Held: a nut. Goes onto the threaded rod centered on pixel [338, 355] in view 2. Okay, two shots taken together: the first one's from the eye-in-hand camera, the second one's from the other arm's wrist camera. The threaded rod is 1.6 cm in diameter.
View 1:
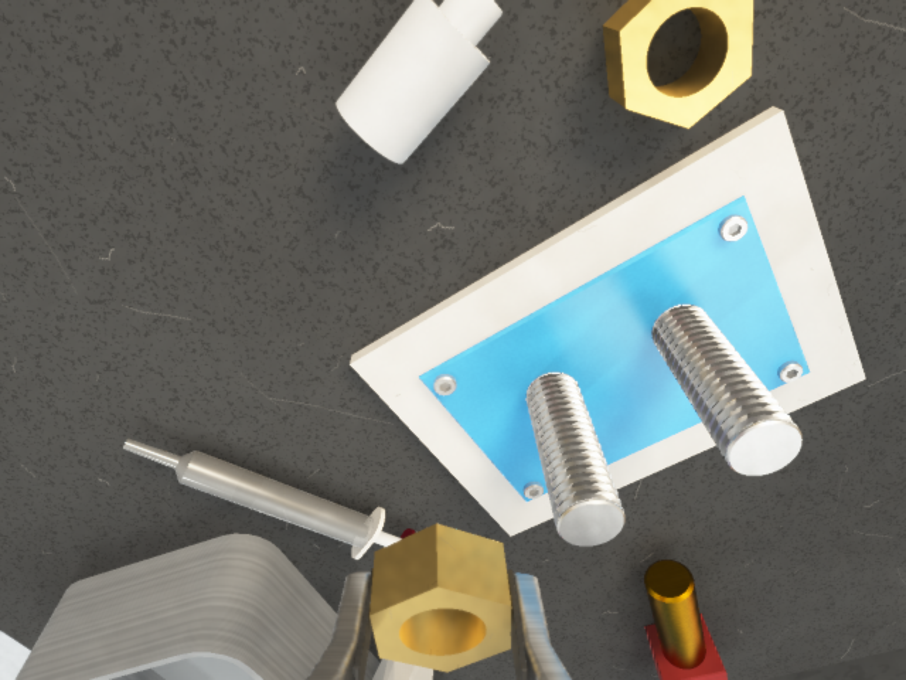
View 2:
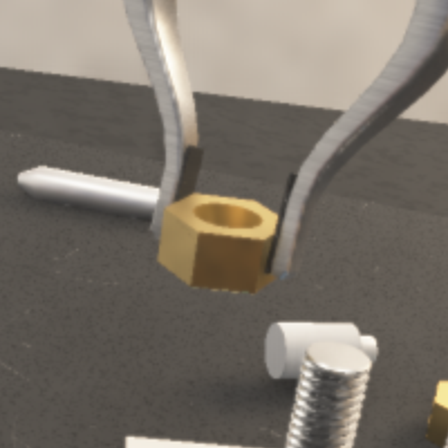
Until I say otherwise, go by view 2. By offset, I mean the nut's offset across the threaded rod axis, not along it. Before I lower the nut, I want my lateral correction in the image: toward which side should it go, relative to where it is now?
The right.
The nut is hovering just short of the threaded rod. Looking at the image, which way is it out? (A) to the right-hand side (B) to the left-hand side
B
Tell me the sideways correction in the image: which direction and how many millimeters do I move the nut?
Right, 31.1 mm
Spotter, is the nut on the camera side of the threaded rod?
No
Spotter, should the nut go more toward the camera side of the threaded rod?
Yes
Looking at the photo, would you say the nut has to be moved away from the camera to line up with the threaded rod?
No
